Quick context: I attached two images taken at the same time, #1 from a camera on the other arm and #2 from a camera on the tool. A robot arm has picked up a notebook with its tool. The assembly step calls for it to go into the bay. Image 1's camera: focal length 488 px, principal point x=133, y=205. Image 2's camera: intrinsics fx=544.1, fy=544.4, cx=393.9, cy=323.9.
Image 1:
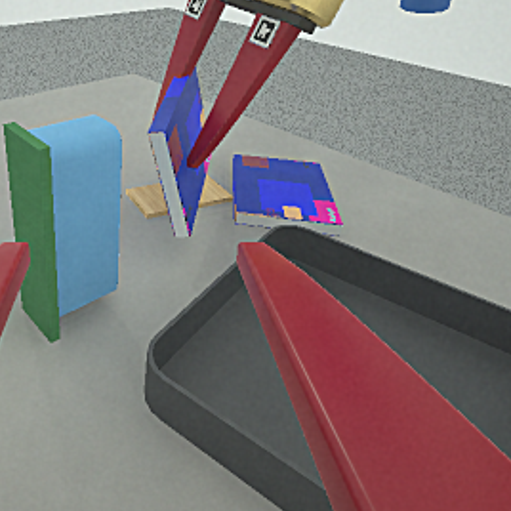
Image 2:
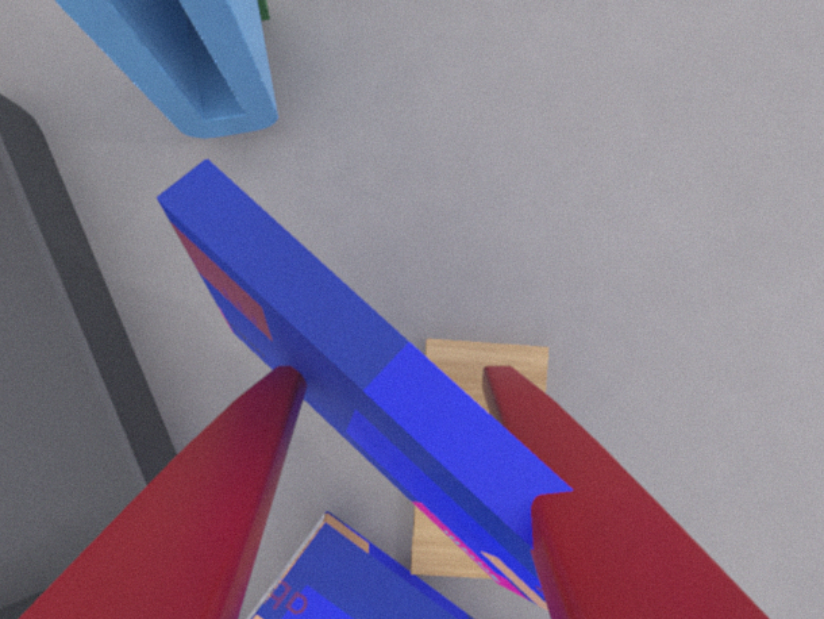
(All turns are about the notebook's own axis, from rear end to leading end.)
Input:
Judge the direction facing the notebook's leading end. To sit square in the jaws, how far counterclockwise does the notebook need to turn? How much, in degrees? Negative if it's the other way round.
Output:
-11

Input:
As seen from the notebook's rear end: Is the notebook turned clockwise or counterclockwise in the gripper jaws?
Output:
clockwise
